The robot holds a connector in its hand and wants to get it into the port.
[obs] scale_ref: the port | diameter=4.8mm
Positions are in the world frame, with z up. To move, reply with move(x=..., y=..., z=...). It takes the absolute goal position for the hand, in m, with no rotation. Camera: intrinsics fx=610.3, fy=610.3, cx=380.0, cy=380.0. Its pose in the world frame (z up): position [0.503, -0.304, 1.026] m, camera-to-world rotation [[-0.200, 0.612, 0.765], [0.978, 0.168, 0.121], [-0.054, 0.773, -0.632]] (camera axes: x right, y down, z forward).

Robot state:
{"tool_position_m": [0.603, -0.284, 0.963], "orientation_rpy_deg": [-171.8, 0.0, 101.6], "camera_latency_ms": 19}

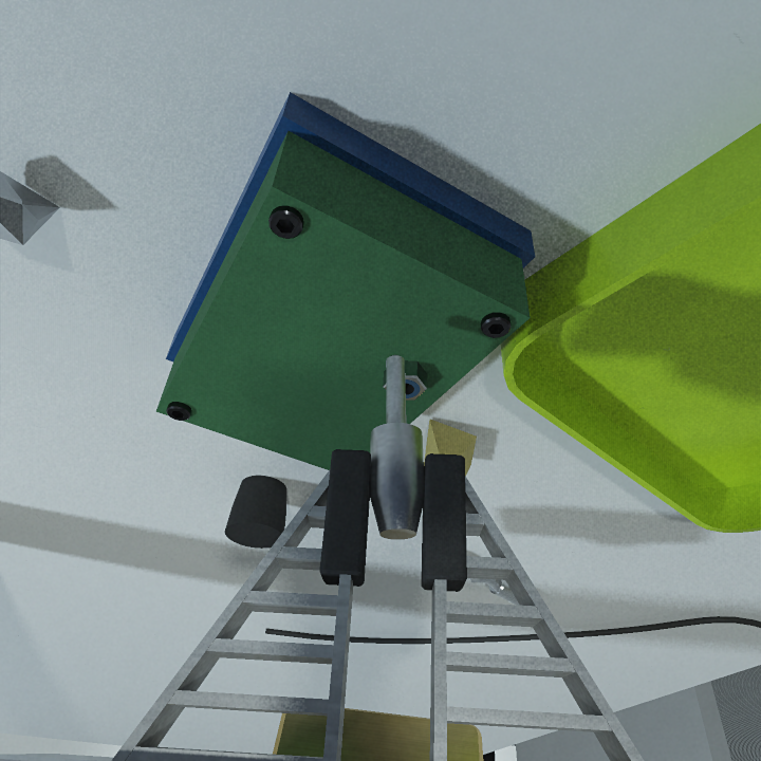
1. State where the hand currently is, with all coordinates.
[0.603, -0.284, 0.963]
